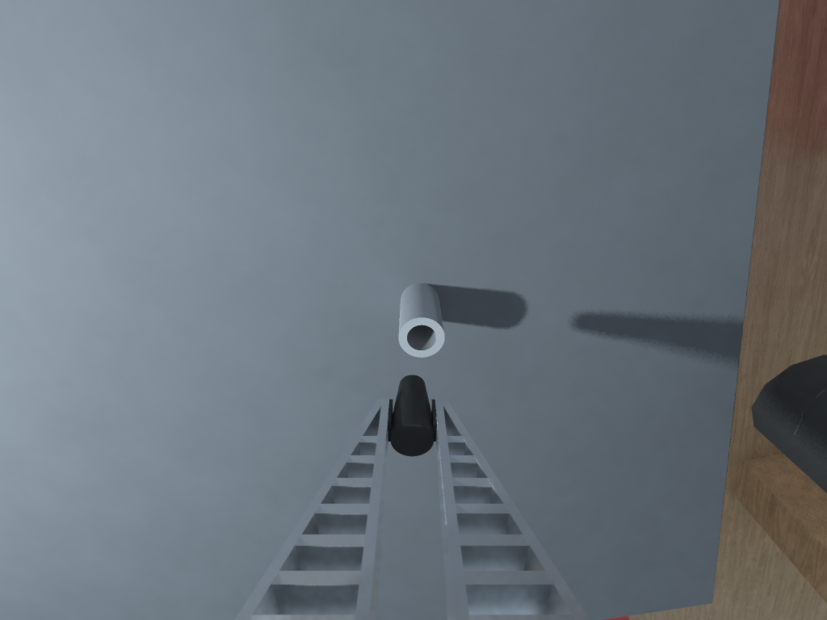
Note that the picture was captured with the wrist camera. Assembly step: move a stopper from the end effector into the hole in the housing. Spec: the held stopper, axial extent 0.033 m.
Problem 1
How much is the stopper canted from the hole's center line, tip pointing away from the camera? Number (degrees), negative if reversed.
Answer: 0
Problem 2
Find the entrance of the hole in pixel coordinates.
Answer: (421, 338)
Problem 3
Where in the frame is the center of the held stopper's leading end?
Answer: (412, 385)
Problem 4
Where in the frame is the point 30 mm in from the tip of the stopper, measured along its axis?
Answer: (412, 435)
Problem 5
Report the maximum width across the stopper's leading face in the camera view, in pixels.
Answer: 26 px
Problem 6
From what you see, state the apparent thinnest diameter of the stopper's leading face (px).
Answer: 21 px
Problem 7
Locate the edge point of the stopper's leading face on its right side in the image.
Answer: (425, 385)
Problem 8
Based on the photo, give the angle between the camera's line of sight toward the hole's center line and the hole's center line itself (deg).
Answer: 30°
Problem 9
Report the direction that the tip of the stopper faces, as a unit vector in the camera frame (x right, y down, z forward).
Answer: [0.00, -0.45, 0.89]
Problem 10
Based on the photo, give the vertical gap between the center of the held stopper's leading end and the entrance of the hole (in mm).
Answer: 40.1 mm
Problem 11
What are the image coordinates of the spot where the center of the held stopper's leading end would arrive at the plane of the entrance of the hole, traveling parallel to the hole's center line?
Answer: (411, 339)
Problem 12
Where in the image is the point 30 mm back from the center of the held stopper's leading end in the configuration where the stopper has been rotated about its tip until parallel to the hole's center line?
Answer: (412, 435)
